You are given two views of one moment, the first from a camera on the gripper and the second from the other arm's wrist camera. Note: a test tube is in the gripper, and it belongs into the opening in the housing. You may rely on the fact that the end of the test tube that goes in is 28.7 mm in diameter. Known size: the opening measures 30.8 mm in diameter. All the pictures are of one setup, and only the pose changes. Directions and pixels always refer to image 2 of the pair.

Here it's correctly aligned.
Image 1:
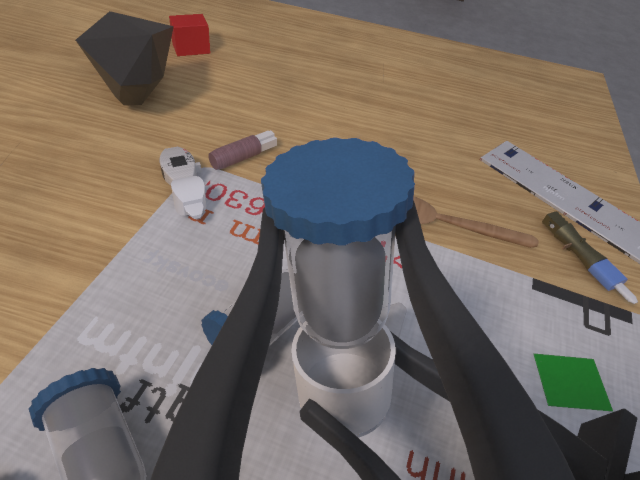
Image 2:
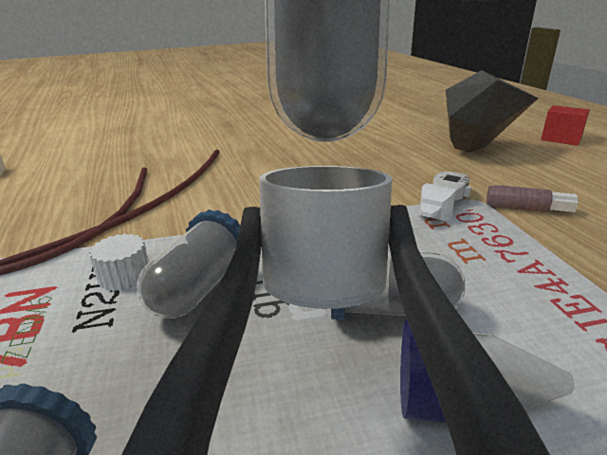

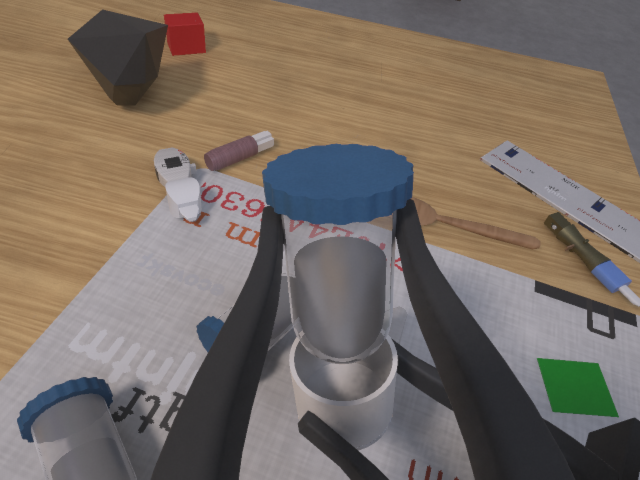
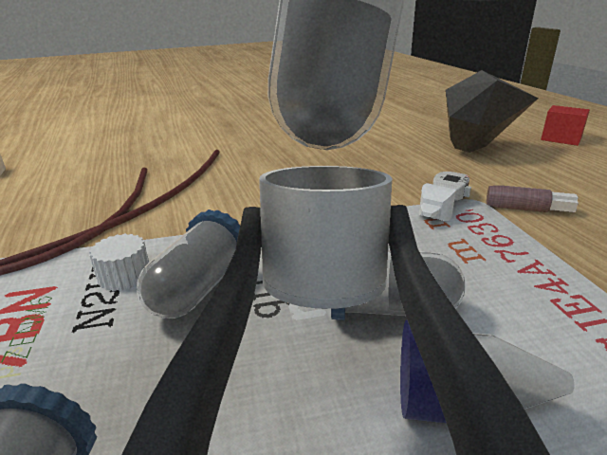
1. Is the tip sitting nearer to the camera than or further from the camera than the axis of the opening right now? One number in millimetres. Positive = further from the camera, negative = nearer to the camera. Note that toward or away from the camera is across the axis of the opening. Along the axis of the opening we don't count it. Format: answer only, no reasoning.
-1.5
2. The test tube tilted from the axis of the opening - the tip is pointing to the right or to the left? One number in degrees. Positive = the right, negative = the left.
-10

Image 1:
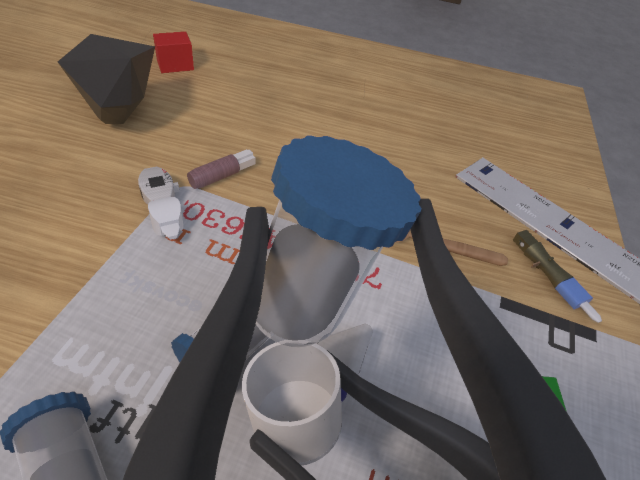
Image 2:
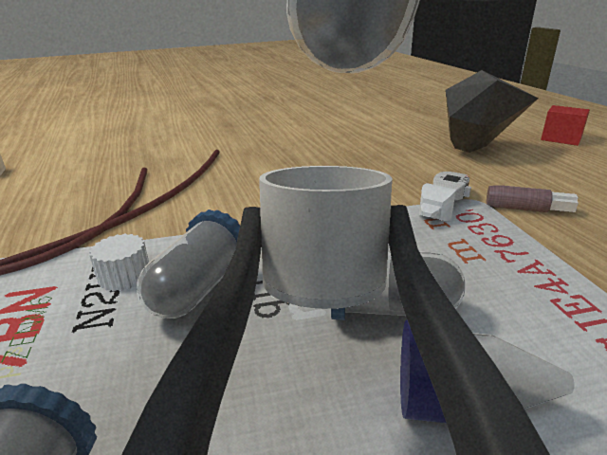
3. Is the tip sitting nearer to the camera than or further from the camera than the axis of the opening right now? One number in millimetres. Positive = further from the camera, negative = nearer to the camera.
0.9
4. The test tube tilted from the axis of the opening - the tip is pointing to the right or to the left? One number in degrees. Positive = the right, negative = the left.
-13

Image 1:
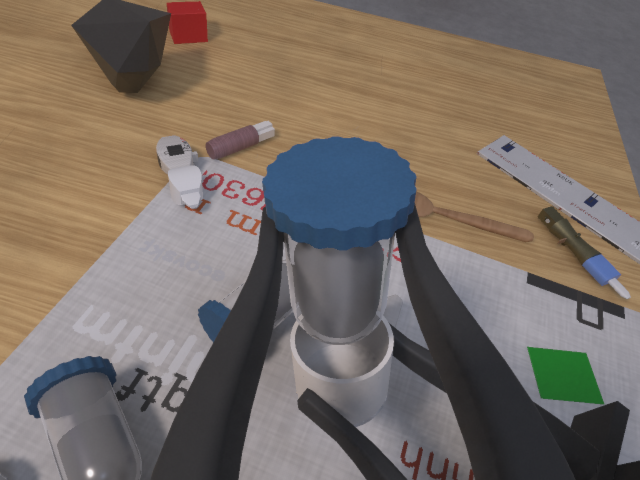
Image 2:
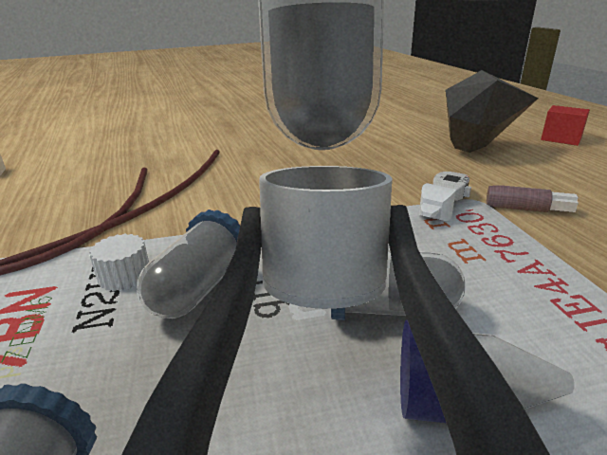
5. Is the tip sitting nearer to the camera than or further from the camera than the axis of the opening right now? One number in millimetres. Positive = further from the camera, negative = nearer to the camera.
0.8
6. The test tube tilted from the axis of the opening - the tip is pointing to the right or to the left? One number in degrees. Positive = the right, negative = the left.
1

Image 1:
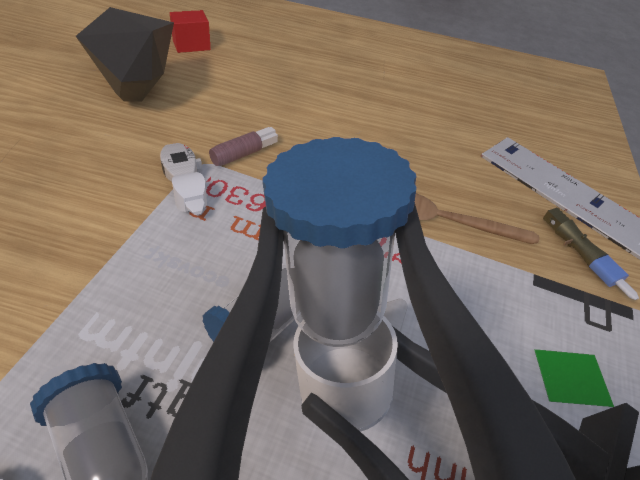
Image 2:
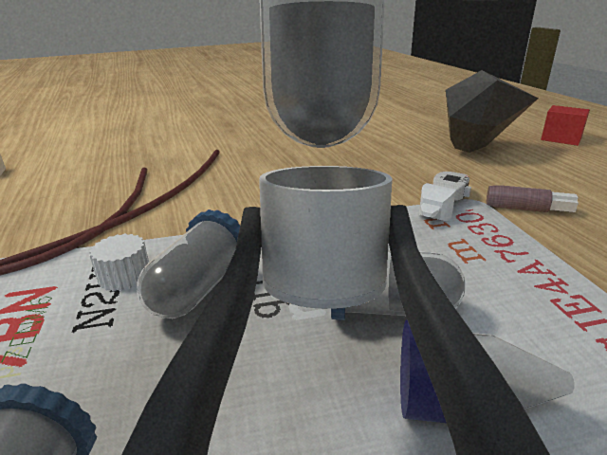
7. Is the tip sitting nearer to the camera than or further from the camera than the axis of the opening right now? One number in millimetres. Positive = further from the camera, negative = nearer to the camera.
1.7
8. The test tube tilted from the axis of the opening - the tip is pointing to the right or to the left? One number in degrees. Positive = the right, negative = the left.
0
